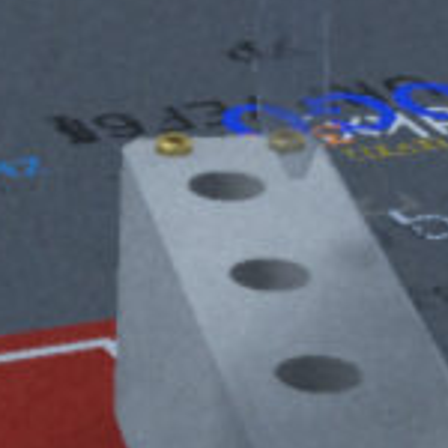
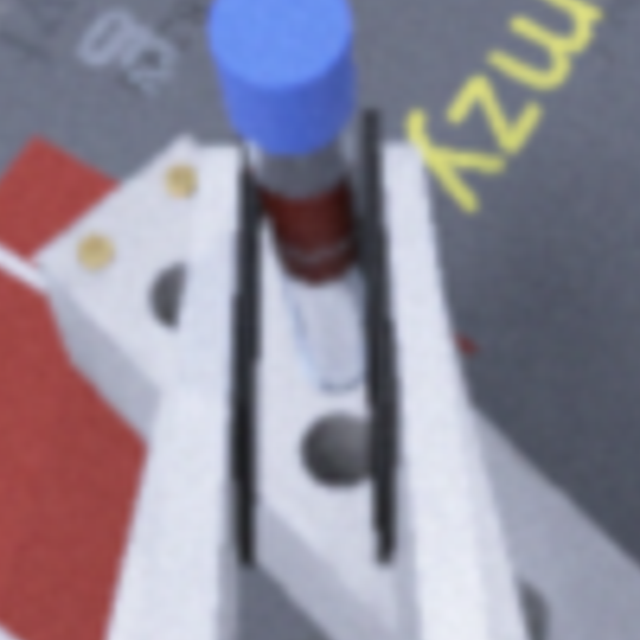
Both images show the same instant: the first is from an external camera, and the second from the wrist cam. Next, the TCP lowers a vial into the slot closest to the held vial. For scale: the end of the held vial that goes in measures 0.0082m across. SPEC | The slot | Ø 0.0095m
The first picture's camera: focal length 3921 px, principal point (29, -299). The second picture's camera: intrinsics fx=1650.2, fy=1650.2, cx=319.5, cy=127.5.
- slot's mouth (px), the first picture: (270, 274)
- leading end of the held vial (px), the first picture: (296, 176)
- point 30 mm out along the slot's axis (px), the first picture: (280, 26)
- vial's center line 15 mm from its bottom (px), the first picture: (291, 51)
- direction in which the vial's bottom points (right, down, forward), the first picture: [0.05, 0.97, 0.24]
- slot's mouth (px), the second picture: (340, 450)
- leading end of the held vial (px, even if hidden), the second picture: (340, 379)
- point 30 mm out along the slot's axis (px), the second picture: (344, 357)
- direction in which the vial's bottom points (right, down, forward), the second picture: [0.07, 0.46, 0.89]
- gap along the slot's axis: 0.0105 m
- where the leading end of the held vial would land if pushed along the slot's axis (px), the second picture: (338, 410)
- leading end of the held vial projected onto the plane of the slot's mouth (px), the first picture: (292, 261)

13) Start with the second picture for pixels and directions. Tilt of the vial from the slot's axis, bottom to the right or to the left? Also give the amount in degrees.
right, 4°

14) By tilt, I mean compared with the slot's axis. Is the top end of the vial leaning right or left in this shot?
Left.

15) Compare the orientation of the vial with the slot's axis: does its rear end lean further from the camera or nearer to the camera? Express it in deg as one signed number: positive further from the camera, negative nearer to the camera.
-2

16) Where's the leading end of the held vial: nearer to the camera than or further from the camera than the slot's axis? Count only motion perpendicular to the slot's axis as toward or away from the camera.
further

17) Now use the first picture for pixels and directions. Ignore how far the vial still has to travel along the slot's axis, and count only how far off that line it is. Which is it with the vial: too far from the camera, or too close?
Too far from the camera, 4.2 mm.

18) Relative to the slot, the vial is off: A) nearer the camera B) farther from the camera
B

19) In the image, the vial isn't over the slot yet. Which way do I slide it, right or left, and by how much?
Left, 2.5 mm

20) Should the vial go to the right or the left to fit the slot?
It should go to the left.
